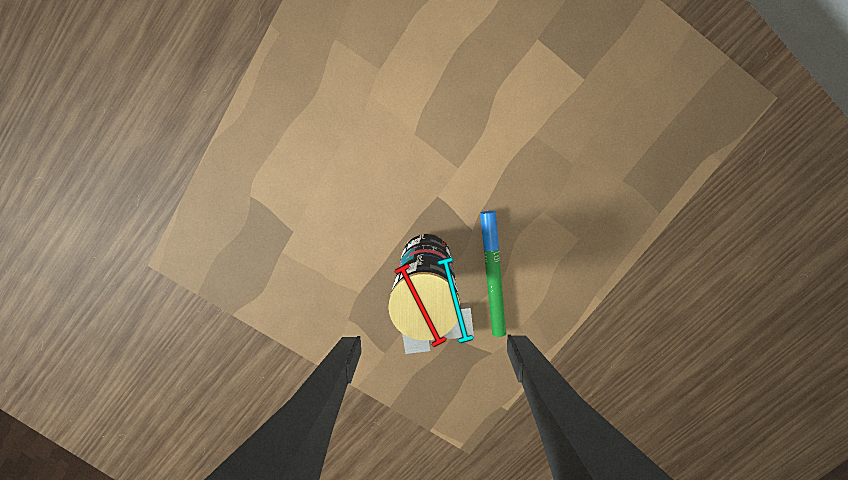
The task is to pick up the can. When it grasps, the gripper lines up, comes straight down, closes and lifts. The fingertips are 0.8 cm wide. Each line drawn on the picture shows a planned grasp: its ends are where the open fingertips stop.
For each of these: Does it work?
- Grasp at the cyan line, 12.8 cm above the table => No
